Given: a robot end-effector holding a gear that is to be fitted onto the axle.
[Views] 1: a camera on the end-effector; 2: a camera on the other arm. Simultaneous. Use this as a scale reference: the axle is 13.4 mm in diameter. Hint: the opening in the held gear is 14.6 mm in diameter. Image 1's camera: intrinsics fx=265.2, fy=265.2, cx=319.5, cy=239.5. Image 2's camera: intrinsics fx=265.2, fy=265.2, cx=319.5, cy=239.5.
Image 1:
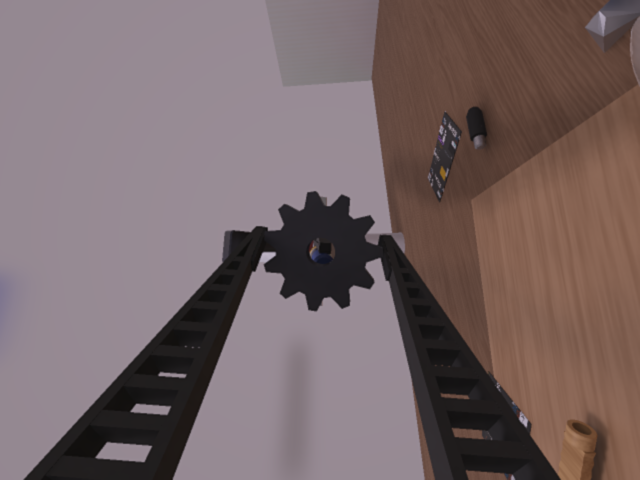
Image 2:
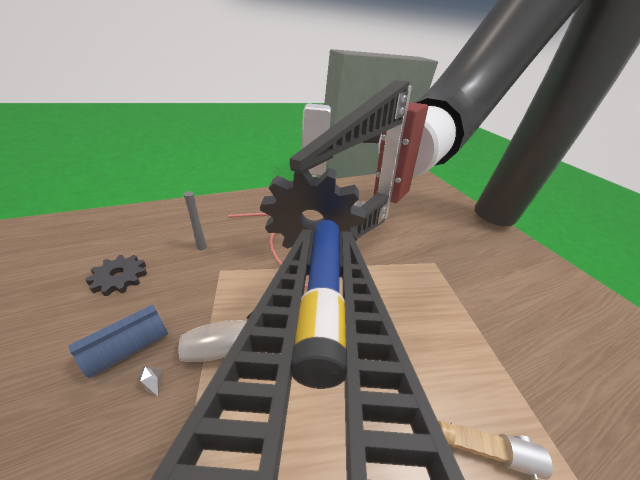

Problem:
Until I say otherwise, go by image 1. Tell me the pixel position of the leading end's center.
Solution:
(322, 250)

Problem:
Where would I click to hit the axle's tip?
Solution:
(324, 266)

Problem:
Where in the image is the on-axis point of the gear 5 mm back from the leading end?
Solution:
(321, 251)

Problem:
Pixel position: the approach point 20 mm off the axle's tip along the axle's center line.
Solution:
(325, 271)

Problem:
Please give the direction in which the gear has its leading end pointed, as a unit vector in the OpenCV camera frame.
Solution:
[0.13, -0.07, 0.99]

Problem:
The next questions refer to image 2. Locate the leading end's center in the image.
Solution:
(311, 220)

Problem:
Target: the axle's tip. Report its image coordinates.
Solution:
(327, 228)

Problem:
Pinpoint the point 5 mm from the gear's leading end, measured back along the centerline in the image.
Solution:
(312, 214)

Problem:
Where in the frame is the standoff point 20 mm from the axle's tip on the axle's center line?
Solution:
(328, 212)

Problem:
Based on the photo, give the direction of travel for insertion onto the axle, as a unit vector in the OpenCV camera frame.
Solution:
[-0.05, 0.56, -0.83]

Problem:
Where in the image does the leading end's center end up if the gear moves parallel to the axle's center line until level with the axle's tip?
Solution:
(310, 225)

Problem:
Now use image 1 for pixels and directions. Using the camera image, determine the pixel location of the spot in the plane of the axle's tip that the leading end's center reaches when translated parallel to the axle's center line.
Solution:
(322, 249)

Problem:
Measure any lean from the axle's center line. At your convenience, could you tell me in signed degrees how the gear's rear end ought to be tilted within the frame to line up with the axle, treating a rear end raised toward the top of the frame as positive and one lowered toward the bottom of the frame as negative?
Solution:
+3°

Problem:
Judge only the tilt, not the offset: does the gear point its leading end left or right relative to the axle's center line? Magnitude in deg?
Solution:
10° right

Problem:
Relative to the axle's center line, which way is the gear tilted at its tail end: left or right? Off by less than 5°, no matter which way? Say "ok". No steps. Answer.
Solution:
left

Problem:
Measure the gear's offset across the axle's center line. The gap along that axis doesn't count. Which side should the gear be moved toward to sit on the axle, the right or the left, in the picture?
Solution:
right

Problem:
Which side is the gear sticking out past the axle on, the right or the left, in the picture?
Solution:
left

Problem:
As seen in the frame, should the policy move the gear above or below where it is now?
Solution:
Below

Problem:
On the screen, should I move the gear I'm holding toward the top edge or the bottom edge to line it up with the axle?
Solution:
bottom
